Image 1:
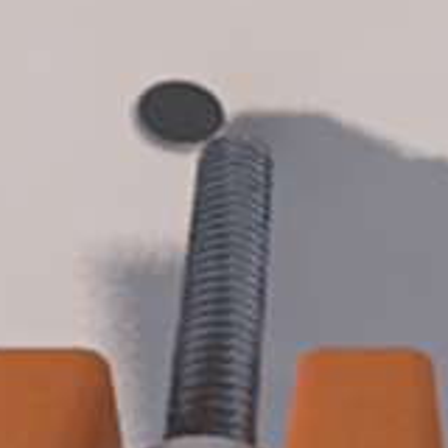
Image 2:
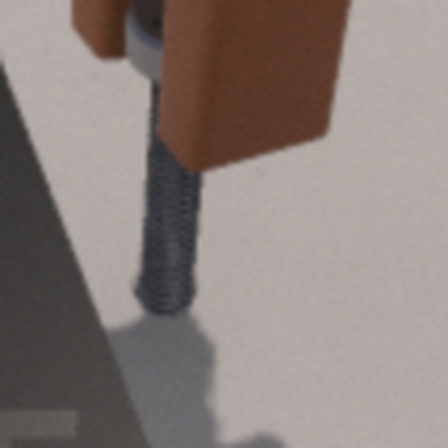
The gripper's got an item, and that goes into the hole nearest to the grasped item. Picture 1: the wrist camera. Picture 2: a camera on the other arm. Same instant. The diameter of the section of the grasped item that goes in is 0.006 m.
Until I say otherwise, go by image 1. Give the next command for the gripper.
Swing the item's rear end 3° left, pivoting on its tip. Move the item 4.8 mm left and 1.0 mm towards the camera. Then slide it straight in.

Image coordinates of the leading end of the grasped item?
(235, 162)

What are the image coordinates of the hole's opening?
(180, 120)

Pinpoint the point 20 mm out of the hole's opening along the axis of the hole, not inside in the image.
(139, 287)

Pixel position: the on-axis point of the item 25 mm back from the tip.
(214, 391)

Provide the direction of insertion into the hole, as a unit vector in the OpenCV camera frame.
[-0.03, -0.53, 0.85]

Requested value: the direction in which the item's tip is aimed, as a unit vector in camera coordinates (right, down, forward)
[-0.08, -0.54, 0.84]

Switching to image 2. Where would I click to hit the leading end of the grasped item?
(165, 300)

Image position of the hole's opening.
(164, 287)

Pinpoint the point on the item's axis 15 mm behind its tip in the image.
(172, 197)

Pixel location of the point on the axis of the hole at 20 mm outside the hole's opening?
(172, 143)

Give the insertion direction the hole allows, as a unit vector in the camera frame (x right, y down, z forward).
[-0.07, 0.82, 0.56]

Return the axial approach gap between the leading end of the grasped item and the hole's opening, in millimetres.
2.6 mm

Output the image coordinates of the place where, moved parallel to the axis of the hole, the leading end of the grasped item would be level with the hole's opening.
(164, 318)

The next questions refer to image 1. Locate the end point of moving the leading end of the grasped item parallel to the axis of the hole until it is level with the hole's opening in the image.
(239, 142)
